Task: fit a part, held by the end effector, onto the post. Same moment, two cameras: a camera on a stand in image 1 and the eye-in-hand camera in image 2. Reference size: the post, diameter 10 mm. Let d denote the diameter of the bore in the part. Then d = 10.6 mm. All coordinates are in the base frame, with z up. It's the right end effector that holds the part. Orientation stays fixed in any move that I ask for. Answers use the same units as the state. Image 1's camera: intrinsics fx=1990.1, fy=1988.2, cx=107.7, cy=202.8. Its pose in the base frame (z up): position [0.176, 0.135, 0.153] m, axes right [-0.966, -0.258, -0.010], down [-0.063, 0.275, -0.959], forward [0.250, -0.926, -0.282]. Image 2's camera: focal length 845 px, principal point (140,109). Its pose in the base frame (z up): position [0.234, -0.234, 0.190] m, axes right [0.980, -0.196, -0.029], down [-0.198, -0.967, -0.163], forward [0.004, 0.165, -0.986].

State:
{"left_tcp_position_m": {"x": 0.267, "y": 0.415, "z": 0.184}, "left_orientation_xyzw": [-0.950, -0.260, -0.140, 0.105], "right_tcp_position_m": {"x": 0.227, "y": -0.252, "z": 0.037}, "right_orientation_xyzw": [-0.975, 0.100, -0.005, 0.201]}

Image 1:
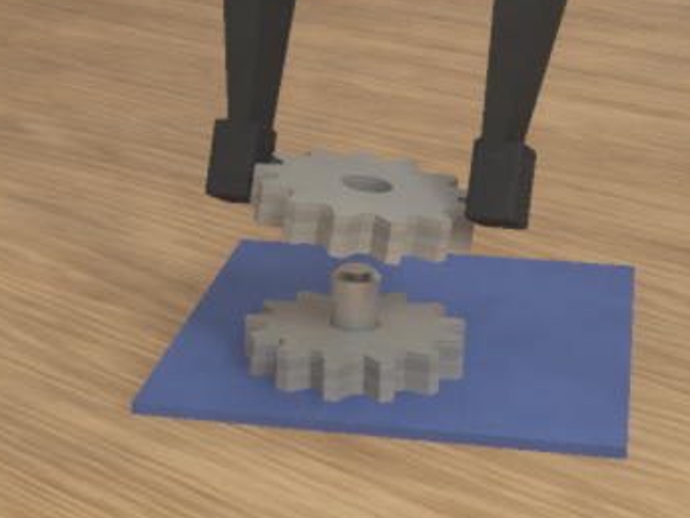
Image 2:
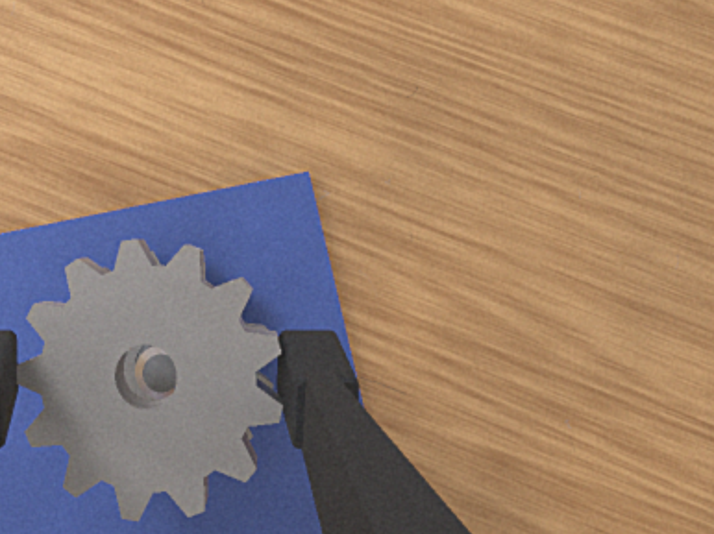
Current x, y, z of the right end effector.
{"x": 0.227, "y": -0.252, "z": 0.037}
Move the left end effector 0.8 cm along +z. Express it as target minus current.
{"x": 0.000, "y": 0.000, "z": 0.008}
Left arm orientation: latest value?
[-0.950, -0.260, -0.140, 0.105]
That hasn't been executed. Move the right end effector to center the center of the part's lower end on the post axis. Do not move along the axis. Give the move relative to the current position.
{"x": 0.001, "y": -0.002, "z": 0.000}
